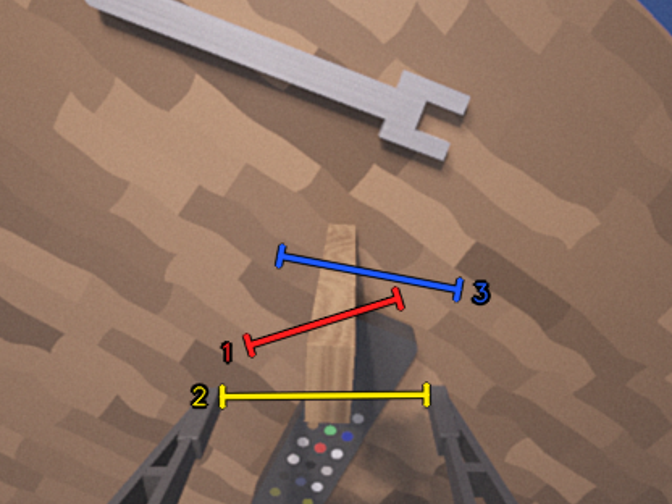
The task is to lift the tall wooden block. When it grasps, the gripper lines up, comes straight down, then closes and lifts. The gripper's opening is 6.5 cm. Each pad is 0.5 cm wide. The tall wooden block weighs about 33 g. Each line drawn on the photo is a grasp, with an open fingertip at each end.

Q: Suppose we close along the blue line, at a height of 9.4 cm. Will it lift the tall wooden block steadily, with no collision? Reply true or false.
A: false
